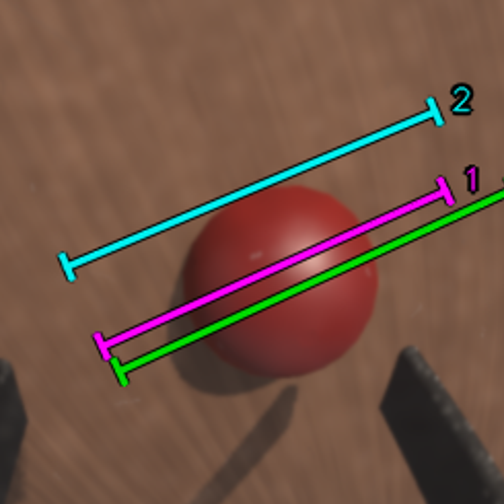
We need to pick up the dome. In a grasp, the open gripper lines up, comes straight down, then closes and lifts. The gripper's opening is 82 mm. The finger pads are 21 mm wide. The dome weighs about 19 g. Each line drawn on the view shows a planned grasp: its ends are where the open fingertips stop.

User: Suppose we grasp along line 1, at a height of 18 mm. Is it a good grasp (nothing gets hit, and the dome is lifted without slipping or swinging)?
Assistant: No
